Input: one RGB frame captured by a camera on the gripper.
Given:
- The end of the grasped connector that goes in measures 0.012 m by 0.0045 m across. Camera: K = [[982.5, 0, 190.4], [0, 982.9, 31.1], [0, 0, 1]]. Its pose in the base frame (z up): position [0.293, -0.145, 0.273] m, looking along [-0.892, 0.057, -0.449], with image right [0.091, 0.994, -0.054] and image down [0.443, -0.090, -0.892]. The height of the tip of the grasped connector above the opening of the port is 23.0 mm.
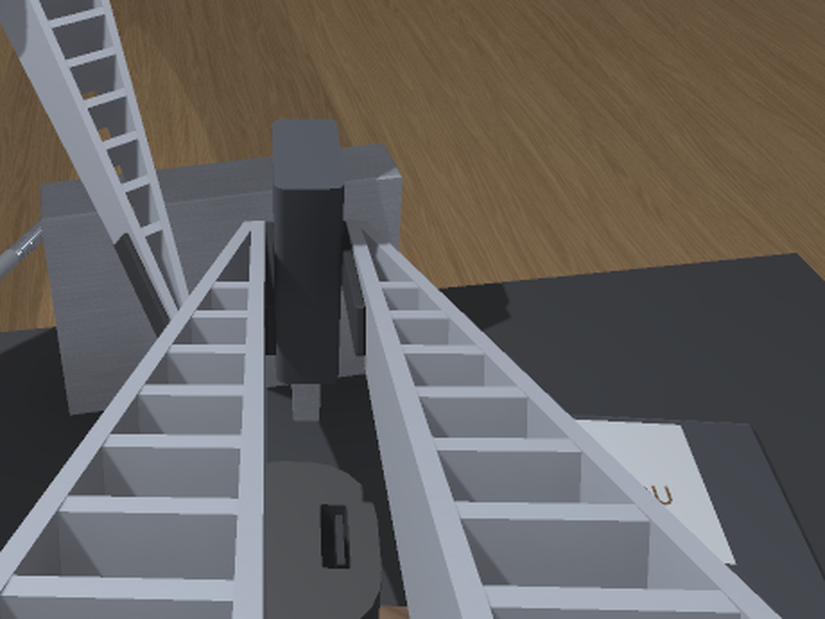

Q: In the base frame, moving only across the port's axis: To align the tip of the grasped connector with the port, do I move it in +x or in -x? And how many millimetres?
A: 11.5 mm +x
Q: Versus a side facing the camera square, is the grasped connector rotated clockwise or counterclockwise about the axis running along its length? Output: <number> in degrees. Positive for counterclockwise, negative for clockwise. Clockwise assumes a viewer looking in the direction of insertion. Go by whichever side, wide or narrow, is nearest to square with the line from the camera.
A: +2.8
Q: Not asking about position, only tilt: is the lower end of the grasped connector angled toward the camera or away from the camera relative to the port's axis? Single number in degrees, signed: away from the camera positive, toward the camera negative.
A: +3.2
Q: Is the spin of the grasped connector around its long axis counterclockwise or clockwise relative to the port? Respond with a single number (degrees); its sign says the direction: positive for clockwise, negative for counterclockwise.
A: -1.7
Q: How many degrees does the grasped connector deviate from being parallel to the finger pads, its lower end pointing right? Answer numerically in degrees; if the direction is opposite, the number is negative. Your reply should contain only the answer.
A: -0.3
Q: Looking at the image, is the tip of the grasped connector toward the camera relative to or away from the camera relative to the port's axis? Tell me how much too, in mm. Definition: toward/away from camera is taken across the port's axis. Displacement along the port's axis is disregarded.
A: 10.6 mm away
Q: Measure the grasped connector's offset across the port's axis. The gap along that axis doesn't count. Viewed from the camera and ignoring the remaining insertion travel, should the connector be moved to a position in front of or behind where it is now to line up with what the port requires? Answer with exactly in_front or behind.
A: in_front
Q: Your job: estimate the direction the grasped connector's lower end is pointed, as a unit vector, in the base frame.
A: [-0.06, 0.00, -1.00]
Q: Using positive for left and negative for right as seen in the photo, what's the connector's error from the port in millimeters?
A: +5.4 mm
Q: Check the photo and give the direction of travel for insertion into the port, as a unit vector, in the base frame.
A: [0.00, 0.00, -1.00]
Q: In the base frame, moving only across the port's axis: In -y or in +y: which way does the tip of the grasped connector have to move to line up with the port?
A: +y
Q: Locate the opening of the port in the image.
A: (334, 535)
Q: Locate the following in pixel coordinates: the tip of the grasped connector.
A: (304, 392)
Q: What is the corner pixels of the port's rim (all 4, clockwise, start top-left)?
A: (319, 504), (347, 505), (350, 569), (321, 567)
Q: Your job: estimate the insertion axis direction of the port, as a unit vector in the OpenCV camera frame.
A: [0.05, 0.89, 0.45]
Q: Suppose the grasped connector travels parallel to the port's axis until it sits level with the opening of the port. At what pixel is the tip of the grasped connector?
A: (305, 482)
